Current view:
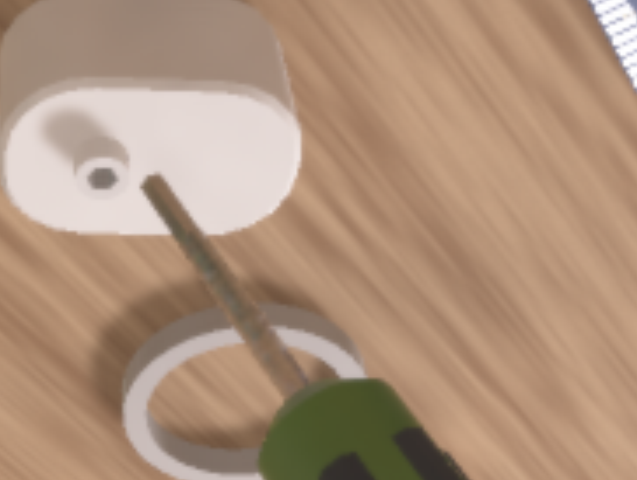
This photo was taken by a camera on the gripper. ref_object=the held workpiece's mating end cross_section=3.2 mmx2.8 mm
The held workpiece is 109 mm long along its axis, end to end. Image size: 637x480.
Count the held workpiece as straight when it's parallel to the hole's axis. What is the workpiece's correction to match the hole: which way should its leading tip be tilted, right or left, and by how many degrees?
Right, 21 degrees
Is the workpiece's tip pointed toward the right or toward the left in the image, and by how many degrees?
Toward the left, 21°
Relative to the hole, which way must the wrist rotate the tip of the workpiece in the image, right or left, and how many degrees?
Right, 21 degrees
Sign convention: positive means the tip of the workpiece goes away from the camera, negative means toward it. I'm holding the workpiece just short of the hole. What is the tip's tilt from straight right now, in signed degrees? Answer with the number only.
-4
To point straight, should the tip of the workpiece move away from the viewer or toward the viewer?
away
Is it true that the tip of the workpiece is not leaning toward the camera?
No
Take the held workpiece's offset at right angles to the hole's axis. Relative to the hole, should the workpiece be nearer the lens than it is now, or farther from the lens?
Farther
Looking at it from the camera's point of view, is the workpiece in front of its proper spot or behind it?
front
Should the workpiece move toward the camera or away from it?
away
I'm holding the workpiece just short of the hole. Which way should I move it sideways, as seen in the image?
Left.
